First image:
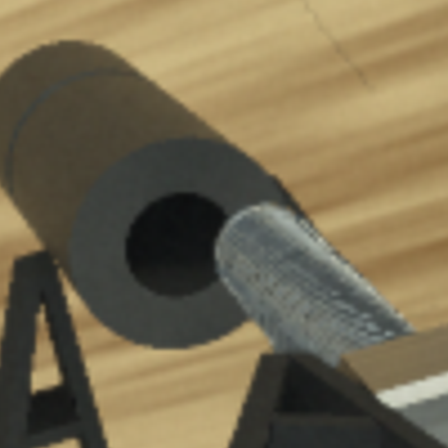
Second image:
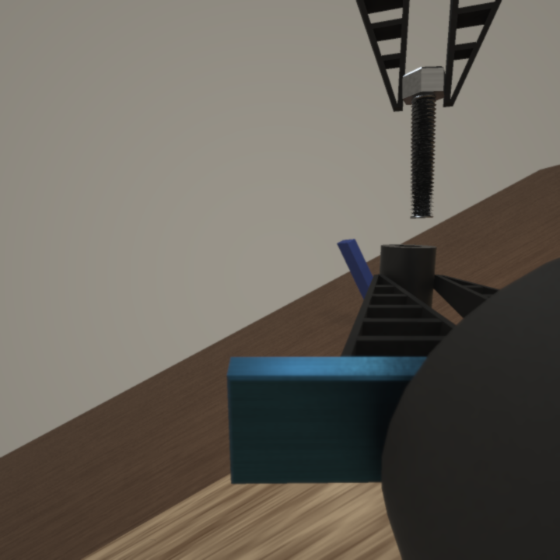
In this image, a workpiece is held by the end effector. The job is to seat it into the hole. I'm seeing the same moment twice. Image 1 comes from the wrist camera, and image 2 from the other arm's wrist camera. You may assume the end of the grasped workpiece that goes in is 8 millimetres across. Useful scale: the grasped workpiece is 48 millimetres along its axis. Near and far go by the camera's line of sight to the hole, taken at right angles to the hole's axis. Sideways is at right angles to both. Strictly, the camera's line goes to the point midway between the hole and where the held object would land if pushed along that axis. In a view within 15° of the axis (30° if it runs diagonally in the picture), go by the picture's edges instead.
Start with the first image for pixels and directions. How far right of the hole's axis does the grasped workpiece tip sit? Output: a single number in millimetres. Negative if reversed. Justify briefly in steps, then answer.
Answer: Tip at (263, 250), hole at (179, 245)
Gap along the axis ≈ 9.8 mm
Pushed straight in, it lands at (229, 219)
Its miss has a component of 47.2 px right
Scale that way ≈ 11.9 px/mm
Offset = 47.2 / 11.9 = 4.0 mm
Answer: 4.0
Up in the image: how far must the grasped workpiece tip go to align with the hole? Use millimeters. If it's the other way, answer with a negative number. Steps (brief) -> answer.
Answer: Tip at (263, 250), hole at (179, 245)
Gap along the axis ≈ 9.8 mm
Pushed straight in, it lands at (229, 219)
Its miss has a component of 26.3 px up in the image
Scale that way ≈ 11.55 px/mm
Offset = 26.3 / 11.55 = 2.3 mm
Answer: -2.3
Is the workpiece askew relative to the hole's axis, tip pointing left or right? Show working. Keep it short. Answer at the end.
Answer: Tip at (263, 250)
30 mm back along its center line: (375, 376)
If it were straight, that would be at (399, 373)
The difference has a component of 23.5 px left
At about 15.4 px/mm, that's 23.5 / 15.4 = 1.5 mm
Its rear end leans asin(1.5 / 30) = 3° that way, so its tip points right
Answer: right
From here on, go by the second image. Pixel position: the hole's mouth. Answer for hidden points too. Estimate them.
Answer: (408, 246)
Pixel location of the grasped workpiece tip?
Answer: (421, 218)
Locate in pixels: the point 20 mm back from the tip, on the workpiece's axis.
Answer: (422, 159)
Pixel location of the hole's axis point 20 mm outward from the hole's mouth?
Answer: (411, 188)
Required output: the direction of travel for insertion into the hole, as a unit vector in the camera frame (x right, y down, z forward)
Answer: [-0.01, 0.99, 0.15]
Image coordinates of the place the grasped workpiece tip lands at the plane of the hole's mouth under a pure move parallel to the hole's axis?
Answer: (419, 245)
